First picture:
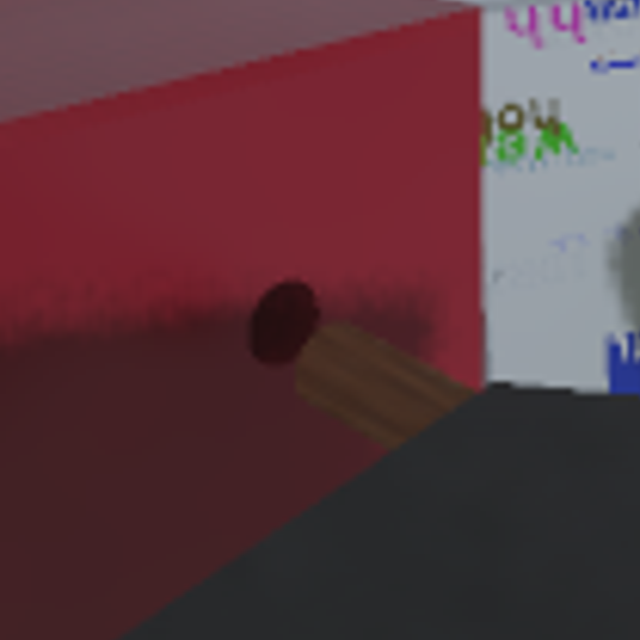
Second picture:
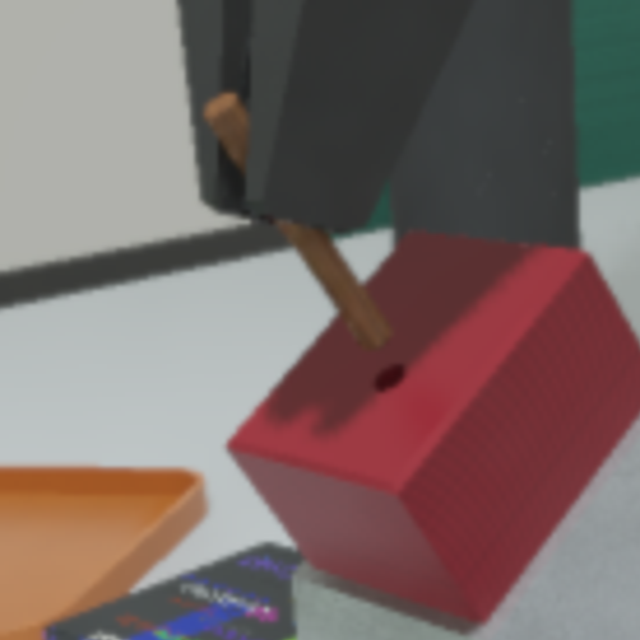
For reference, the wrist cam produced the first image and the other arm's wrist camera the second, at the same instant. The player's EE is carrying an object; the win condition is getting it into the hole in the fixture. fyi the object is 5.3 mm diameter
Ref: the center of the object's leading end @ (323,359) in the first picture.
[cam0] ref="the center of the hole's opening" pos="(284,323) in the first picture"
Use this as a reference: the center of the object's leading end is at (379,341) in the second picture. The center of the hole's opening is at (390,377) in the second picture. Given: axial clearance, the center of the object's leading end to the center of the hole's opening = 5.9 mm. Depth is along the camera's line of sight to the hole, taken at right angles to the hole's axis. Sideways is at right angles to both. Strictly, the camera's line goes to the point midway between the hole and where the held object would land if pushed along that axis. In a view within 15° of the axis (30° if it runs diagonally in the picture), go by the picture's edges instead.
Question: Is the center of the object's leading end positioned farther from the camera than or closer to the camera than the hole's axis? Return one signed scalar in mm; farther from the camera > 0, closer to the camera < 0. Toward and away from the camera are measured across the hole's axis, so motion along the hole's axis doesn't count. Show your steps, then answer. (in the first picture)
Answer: The first picture: tip at (323,359), hole at (284,323)
The second picture: tip at (379,341), hole at (390,377)
Let g be the gap along the axis, d the offset away from the first picture's camera, and s the offset downward in the first picture
s ≈ 1.1 mm
In the first picture it looks 3.0 mm out along the axis: 0.7 g + 0.72 d = 3.0
In the second picture it looks 1.6 mm across the axis (right is positive): -0.99 d + 0.11 s = 1.6
Solving: g = 5.8 mm, d = -1.5 mm
=> -1.5
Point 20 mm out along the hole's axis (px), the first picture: (512,420)
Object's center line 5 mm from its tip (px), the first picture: (377,389)
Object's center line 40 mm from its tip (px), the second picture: (238,132)
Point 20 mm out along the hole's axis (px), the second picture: (326,281)
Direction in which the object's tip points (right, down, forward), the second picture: [0.51, 0.76, 0.41]
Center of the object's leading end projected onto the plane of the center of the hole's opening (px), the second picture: (397,369)
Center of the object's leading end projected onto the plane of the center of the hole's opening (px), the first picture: (261,332)
